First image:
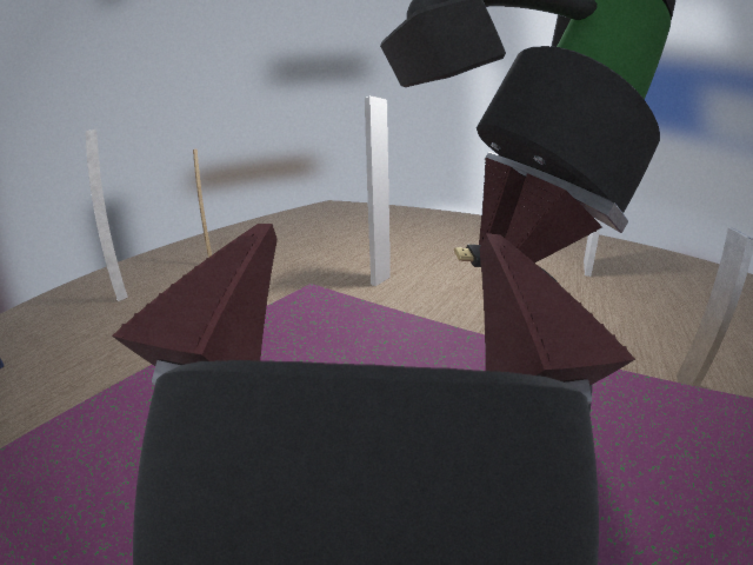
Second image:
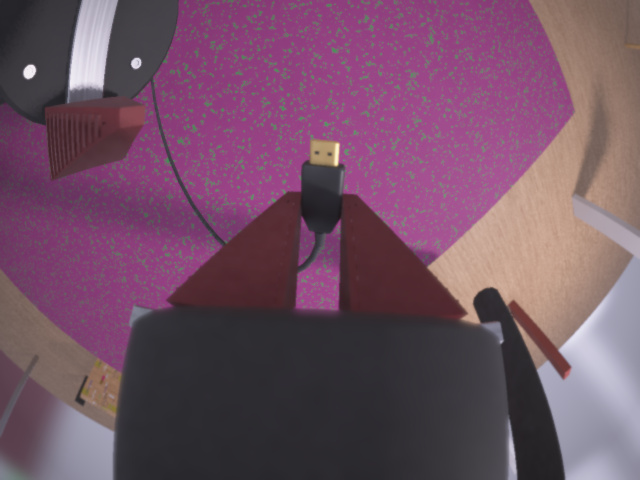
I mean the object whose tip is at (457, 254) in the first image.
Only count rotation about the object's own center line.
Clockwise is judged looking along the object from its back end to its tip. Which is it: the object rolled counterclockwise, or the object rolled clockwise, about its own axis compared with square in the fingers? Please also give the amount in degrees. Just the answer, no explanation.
10° counterclockwise
